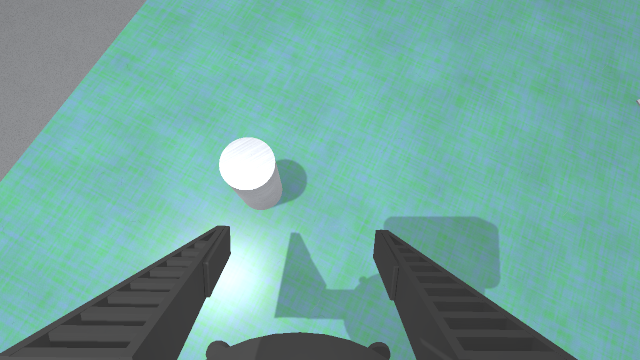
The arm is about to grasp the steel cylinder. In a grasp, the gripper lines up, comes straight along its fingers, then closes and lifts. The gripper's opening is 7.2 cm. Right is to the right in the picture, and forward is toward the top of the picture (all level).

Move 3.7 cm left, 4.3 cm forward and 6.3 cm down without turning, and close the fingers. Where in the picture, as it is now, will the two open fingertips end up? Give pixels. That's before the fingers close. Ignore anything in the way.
(202, 185) and (302, 188)

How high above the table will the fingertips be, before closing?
4.9 cm

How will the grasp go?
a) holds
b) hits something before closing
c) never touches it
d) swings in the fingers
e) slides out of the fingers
a

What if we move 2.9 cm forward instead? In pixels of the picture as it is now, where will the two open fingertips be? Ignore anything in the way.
(234, 183) and (371, 188)

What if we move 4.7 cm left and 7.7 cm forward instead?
(155, 99) and (285, 104)

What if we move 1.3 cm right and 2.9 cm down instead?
(263, 244) and (384, 246)

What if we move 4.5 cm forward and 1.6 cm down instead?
(242, 164) and (364, 169)

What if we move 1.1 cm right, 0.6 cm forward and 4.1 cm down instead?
(263, 236) and (376, 238)

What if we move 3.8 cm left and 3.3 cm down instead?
(177, 244) and (299, 247)

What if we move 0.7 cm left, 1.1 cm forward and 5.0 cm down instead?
(237, 228) and (346, 231)

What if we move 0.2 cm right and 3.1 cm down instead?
(245, 244) and (365, 247)
